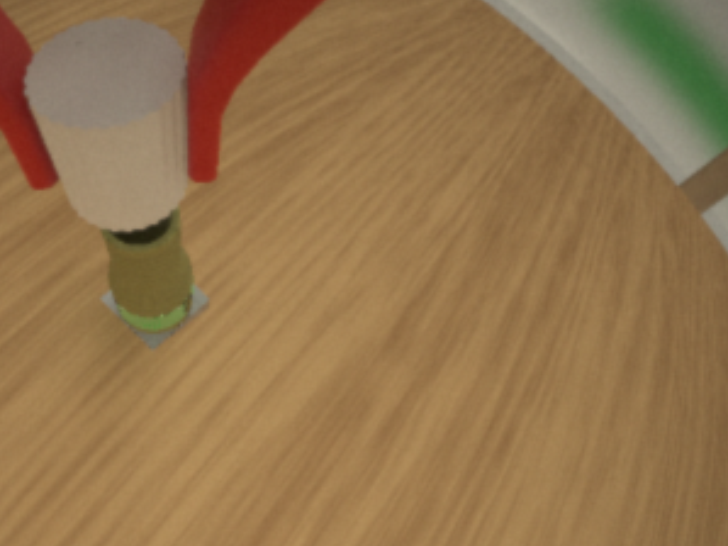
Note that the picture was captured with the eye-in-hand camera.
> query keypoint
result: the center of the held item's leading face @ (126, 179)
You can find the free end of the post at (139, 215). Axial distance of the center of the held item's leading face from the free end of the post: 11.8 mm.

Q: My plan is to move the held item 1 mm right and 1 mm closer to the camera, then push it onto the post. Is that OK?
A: Yes. It's already straight, so go ahead.
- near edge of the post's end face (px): (146, 251)
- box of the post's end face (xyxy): [98, 182, 180, 251]
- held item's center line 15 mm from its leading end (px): (116, 129)
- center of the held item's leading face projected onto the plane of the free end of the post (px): (133, 210)
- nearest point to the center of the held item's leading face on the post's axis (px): (133, 184)
